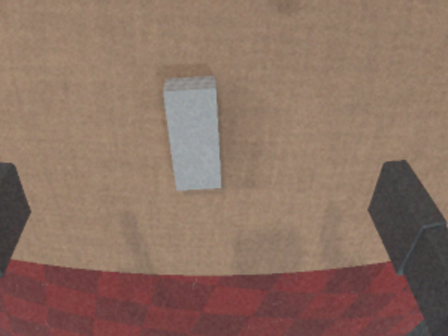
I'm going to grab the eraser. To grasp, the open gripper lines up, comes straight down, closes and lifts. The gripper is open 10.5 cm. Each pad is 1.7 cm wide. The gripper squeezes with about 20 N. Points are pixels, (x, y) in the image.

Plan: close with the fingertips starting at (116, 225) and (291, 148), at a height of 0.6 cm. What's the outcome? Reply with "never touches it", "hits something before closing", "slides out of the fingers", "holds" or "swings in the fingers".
slides out of the fingers
